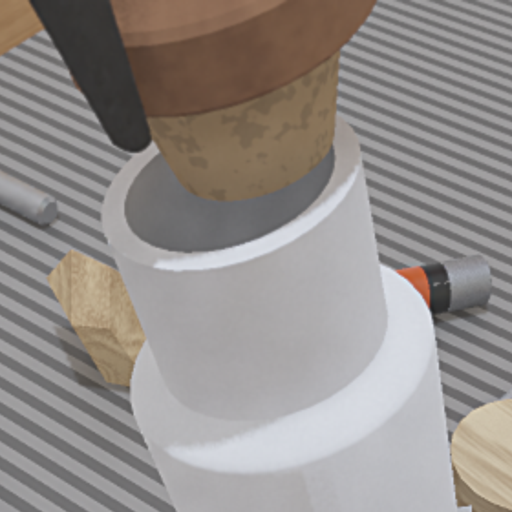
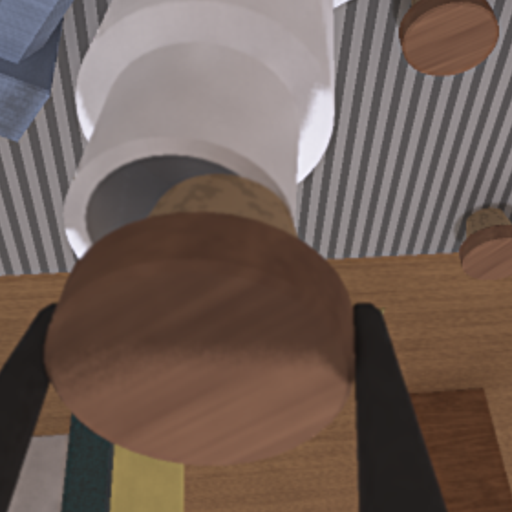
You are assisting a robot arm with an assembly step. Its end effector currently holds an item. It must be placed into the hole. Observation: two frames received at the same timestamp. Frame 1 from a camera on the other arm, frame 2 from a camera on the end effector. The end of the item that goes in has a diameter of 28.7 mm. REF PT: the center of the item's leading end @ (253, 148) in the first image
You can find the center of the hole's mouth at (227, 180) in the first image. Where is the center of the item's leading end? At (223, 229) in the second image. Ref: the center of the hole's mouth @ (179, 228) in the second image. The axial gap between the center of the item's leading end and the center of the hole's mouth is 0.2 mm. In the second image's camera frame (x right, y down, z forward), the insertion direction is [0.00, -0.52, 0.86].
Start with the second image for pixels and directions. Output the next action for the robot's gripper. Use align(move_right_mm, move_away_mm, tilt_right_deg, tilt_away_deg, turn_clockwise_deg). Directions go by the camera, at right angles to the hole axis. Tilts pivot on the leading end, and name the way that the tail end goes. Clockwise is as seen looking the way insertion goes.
align(-6.7, 1.5, 0, 0, 0)
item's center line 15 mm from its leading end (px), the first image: (226, 42)
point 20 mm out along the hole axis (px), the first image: (186, 35)
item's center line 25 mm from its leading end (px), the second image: (202, 362)
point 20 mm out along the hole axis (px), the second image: (157, 330)
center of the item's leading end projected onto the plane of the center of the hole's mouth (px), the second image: (223, 228)
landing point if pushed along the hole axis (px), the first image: (254, 149)
